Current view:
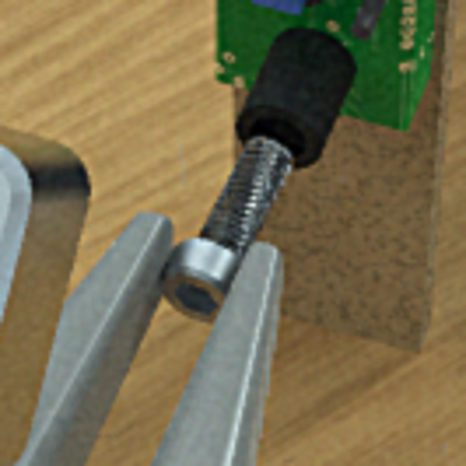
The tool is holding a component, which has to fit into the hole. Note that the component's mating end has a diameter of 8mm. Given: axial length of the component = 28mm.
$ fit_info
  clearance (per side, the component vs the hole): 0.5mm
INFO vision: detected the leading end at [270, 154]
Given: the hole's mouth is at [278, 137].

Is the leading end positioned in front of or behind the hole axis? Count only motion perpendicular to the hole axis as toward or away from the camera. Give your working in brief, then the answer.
Leading end at [270, 154], hole at [278, 137]
Gap along the axis ≈ 1.6 mm
Pushed straight in, it lands at [273, 146]
Its miss has a component of 10.1 px away from the viewer
Scale that way ≈ 4.15 px/mm
Offset = 10.1 / 4.15 = 2.4 mm
So: behind
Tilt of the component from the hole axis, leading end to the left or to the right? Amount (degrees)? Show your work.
Leading end at [270, 154]
20 mm back along its center line: [218, 255]
If it were straight, that would be at [225, 254]
The difference has a component of 5.8 px to the left
At about 6.9 px/mm, that's 5.8 / 6.9 = 0.8 mm
Its rear end leans asin(0.8 / 20) = 2° that way, so its leading end points to the right
So: right, 2 degrees
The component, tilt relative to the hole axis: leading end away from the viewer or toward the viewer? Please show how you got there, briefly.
Leading end at [270, 154]
20 mm back along its center line: [218, 255]
If it were straight, that would be at [225, 254]
The difference has a component of 4.3 px away from the viewer
At about 4.07 px/mm, that's 4.3 / 4.07 = 1.1 mm
Its rear end leans asin(1.1 / 20) = 3° that way, so its leading end points toward the viewer
So: toward
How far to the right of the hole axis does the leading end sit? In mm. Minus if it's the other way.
-0.1
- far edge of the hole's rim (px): [271, 154]
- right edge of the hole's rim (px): [306, 150]
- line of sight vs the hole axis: 52 degrees
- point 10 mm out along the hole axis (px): [256, 186]
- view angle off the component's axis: 55 degrees
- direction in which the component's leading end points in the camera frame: [0.36, -0.68, 0.64]
